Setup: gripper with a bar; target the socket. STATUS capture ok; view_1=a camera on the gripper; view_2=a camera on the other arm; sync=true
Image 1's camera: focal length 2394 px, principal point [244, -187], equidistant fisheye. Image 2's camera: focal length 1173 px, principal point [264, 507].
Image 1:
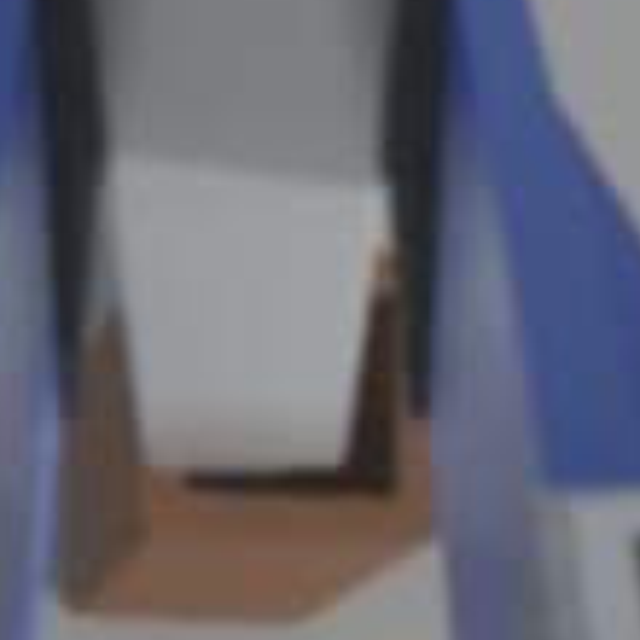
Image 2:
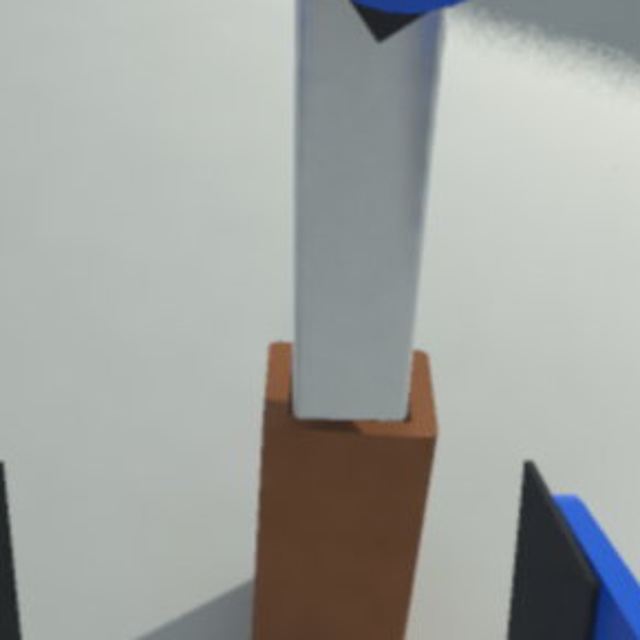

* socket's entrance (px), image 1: [293, 390]
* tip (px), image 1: [243, 371]
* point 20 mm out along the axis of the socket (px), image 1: [356, 324]
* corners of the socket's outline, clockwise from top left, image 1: [188, 281], [396, 293], [399, 499], [185, 491]
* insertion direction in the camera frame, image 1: [-0.20, 0.45, 0.87]
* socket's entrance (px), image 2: [349, 386]
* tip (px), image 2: [349, 380]
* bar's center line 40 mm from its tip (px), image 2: [363, 110]
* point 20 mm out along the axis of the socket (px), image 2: [363, 254]
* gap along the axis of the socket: 3.7 mm
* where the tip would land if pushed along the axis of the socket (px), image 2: [347, 404]
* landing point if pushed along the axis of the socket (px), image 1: [234, 383]

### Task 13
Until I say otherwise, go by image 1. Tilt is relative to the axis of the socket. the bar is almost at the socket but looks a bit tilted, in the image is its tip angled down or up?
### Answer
its tip is angled down.

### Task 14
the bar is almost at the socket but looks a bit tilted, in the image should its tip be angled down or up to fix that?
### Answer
its tip should be angled up.

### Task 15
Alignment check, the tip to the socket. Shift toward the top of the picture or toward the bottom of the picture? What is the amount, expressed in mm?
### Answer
down, 0.4 mm

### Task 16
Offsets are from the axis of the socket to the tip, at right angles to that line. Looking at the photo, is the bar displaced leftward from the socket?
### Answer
Yes

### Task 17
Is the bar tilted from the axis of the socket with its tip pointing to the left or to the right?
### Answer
right

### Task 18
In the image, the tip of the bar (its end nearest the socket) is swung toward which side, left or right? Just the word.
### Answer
right
